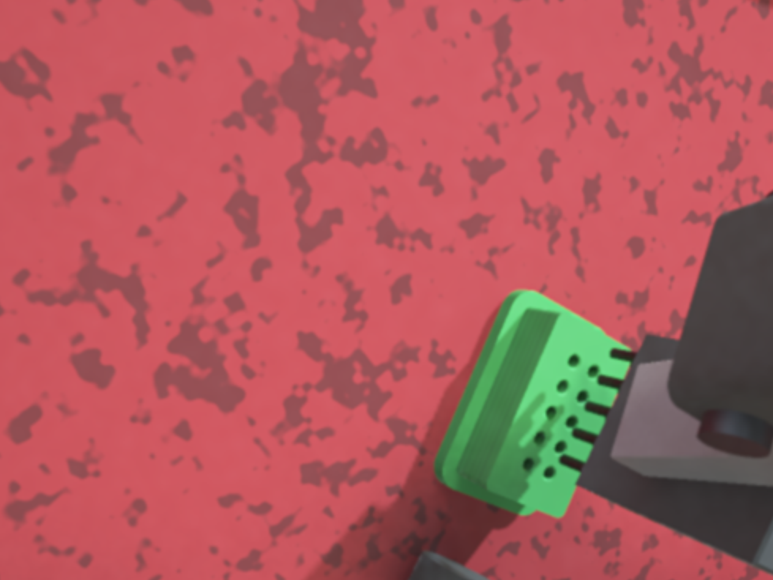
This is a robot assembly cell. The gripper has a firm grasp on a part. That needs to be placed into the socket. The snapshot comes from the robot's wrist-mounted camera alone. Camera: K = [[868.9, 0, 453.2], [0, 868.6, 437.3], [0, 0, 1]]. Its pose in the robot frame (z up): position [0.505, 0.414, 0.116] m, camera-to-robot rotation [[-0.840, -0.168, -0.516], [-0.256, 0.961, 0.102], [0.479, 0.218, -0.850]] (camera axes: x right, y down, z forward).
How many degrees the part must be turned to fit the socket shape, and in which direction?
2.2° counterclockwise
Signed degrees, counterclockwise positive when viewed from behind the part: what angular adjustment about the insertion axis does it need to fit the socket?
+2.2
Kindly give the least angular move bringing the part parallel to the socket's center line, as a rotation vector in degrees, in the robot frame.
[0, -2, 0]
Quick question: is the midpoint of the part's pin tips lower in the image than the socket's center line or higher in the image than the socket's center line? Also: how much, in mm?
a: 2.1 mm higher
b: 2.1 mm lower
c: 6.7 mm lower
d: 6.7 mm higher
a
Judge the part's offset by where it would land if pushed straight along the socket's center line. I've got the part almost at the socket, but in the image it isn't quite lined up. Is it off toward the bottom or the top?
top
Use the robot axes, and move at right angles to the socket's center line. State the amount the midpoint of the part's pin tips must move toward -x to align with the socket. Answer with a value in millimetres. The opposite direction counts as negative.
-0.4
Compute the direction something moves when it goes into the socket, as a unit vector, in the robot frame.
[0.00, 0.00, -1.00]
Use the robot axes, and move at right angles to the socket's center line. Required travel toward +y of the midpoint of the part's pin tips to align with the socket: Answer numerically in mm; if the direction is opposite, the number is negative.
2.1
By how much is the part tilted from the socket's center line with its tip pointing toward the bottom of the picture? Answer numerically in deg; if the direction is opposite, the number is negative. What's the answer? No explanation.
0.1
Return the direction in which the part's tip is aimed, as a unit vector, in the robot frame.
[-0.04, 0.00, -1.00]
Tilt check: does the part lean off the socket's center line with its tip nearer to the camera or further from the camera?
Further
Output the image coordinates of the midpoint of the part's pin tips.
[598, 412]
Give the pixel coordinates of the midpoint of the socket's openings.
[561, 418]
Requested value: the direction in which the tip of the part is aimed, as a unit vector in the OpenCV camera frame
[-0.45, -0.21, 0.87]
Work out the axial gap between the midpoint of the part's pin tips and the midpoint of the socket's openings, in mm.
6.1
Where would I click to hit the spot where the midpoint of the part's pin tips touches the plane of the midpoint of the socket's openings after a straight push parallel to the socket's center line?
[568, 402]
